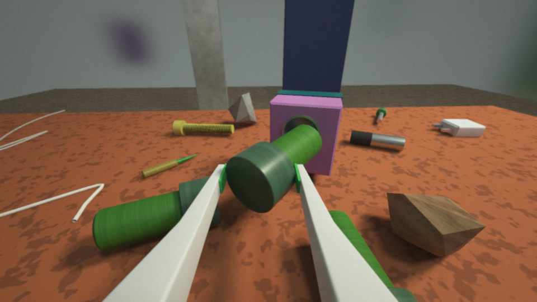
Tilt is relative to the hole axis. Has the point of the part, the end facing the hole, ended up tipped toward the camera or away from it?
Toward the camera

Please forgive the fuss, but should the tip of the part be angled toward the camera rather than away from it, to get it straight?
No

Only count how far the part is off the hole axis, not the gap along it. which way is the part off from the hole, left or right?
right

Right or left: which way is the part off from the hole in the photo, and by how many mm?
Right, 7.4 mm

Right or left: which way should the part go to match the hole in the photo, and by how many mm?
Left, 7.4 mm

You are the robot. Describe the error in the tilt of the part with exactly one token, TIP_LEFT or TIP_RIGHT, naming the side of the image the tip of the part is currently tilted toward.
TIP_RIGHT
